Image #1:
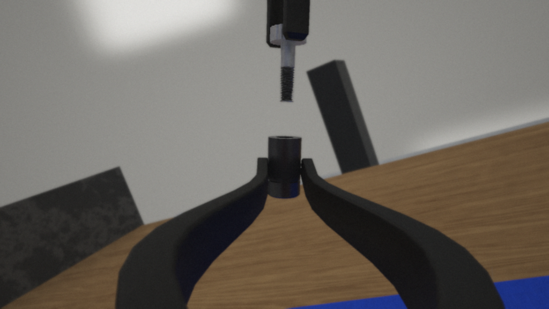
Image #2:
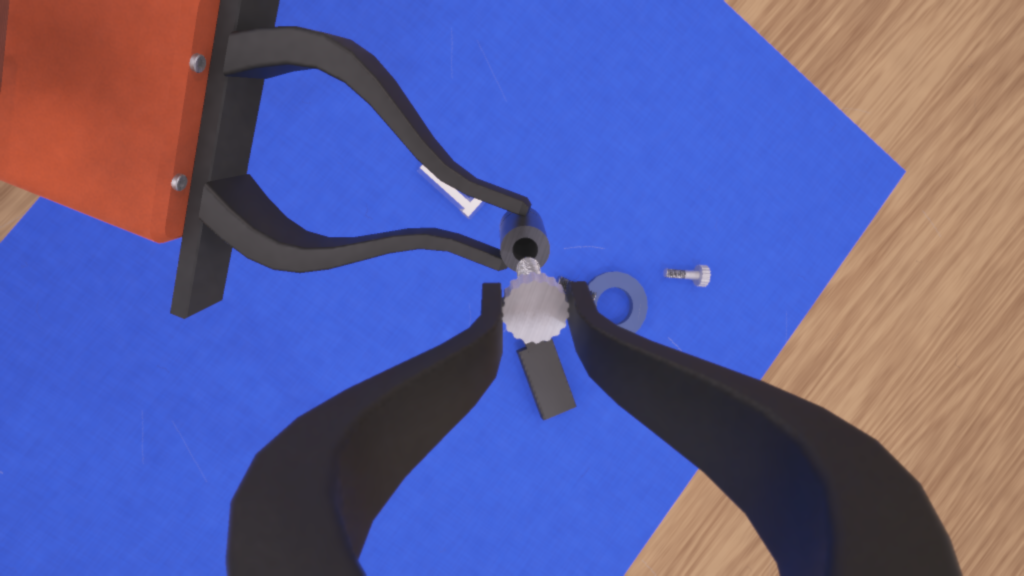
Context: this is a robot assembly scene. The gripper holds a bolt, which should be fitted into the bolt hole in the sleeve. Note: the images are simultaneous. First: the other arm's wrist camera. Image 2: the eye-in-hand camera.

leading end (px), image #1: (286, 101)
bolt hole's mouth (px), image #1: (284, 137)
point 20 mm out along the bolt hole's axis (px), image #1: (286, 87)
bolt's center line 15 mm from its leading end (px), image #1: (287, 63)
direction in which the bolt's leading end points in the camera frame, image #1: [-0.02, 0.99, 0.14]
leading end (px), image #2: (527, 268)
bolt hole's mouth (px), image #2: (525, 249)
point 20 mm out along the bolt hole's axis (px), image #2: (529, 274)
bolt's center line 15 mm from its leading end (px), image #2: (531, 289)
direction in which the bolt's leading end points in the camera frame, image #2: [-0.03, -0.36, 0.93]
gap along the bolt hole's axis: 14.2 mm
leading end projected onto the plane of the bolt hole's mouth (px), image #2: (525, 251)
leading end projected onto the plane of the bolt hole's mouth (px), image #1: (285, 137)
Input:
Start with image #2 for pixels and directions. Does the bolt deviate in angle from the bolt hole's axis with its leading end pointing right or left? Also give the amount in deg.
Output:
0°
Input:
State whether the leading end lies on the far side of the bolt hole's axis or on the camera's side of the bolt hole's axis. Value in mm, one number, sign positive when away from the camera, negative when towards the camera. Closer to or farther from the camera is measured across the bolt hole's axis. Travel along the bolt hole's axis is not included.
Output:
0.3
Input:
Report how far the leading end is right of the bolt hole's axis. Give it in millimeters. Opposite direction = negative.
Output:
-0.1
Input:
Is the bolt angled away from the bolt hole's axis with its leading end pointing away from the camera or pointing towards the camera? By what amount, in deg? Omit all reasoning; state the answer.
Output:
0°
